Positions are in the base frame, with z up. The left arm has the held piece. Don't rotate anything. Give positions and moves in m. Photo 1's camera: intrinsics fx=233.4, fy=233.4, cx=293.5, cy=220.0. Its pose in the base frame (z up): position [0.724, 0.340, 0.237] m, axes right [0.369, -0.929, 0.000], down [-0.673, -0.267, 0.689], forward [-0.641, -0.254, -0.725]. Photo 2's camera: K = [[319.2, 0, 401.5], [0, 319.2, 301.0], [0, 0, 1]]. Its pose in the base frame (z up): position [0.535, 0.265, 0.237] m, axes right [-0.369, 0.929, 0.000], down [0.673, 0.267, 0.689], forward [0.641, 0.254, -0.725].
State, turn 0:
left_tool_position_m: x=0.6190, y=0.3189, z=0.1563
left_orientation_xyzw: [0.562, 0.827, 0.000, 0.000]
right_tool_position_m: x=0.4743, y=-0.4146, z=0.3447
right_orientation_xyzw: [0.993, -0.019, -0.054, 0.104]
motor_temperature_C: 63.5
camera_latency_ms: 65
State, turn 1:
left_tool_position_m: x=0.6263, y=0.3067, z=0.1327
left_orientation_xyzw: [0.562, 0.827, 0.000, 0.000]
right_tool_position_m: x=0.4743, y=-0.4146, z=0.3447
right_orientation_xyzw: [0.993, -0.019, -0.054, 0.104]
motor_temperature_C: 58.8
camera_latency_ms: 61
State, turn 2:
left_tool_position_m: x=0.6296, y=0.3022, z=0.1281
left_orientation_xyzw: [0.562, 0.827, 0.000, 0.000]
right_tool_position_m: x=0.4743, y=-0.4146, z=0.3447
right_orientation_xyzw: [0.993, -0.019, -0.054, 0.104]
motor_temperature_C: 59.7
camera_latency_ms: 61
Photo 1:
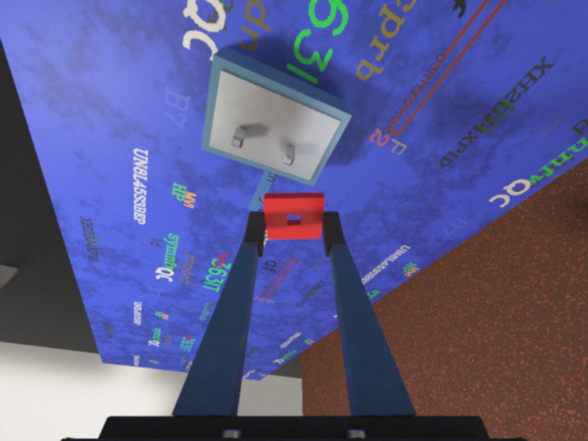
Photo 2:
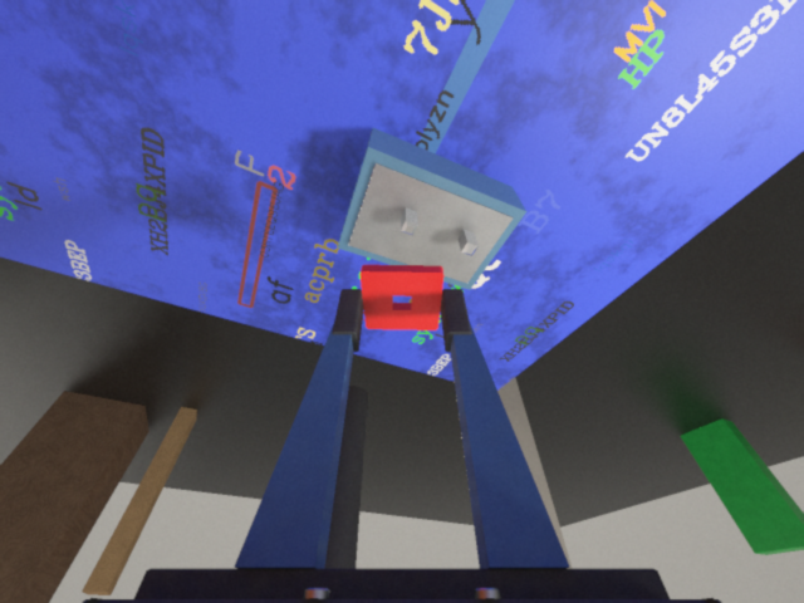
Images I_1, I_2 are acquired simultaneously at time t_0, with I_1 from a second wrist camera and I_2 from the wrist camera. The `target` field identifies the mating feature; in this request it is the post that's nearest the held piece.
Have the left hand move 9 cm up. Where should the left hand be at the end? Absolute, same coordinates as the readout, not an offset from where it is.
x=0.6296, y=0.3022, z=0.2181

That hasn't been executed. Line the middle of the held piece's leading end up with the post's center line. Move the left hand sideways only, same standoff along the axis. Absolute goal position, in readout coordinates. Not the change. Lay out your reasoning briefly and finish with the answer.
Now at x=0.6296, y=0.3022, z=0.1281
Move by x=0.0005, y=0.0051, z=0.0000
x: 0.6296 + 0.0005 = 0.6301
y: 0.3022 + 0.0051 = 0.3073
z: 0.1281 + 0.0000 = 0.1281
Answer: x=0.6301, y=0.3073, z=0.1281
